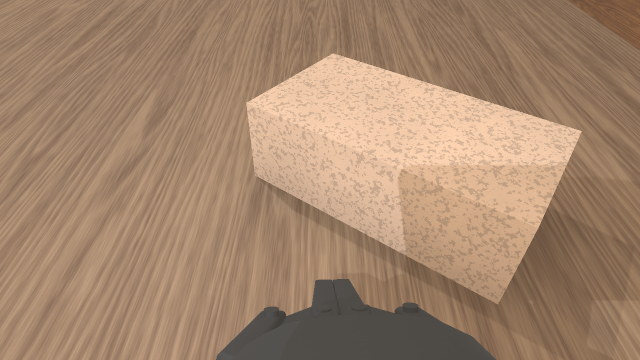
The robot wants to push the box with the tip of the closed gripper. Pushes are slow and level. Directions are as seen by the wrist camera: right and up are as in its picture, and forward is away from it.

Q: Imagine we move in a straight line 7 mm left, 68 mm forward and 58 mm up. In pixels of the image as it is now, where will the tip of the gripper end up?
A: (316, 161)

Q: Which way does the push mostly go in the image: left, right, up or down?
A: up

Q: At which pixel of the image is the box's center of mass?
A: (400, 155)

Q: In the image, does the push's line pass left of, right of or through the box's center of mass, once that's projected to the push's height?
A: Left of it

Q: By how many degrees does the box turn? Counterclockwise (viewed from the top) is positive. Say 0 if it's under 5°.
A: -19

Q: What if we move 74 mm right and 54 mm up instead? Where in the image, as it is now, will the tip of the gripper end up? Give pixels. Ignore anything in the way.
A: (526, 164)

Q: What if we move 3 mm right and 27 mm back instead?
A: (343, 330)
